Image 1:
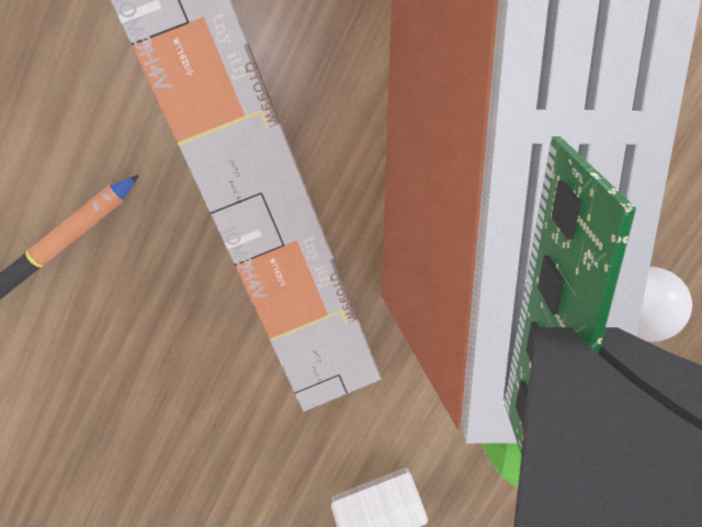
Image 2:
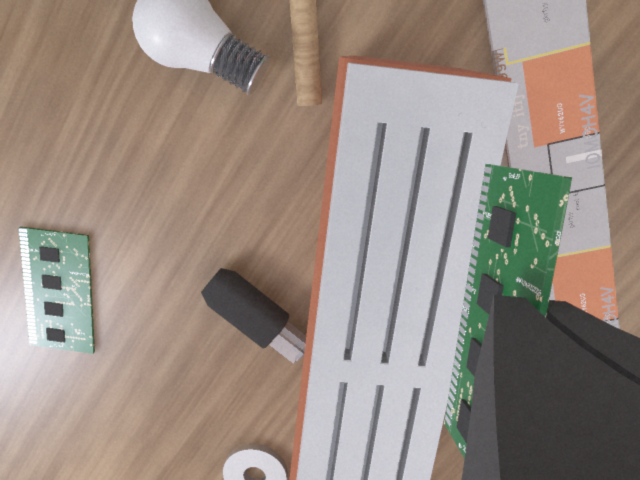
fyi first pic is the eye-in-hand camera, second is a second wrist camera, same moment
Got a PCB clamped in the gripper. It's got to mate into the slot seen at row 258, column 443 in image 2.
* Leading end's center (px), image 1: (528, 285)
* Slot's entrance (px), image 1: (521, 282)
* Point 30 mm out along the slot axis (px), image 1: (571, 344)
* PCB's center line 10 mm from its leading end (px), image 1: (542, 312)
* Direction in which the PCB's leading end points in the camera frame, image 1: [0.00, -0.47, 0.88]
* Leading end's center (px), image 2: (466, 299)
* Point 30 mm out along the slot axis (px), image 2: (481, 314)
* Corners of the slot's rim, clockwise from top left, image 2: (463, 134), (472, 135), (426, 364), (418, 364)
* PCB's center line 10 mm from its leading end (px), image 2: (483, 314)
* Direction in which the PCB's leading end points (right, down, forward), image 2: [-0.08, -0.20, 0.98]
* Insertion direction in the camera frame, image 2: [-0.03, -0.33, 0.94]
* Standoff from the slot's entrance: 1.33 cm
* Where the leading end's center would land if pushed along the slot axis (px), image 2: (451, 276)
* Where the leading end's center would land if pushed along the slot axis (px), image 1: (510, 263)
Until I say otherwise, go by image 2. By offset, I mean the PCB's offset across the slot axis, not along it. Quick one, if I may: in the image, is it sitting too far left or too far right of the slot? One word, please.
right
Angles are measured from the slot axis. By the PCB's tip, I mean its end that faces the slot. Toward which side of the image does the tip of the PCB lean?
Left
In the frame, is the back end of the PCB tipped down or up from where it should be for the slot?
up
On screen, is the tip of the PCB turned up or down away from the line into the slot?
down
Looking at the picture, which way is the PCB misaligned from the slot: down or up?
Down
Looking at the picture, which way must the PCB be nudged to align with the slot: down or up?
Up
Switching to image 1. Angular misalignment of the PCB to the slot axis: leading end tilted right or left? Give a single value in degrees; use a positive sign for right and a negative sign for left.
2
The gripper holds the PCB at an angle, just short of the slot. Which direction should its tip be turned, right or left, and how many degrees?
Left, 2 degrees
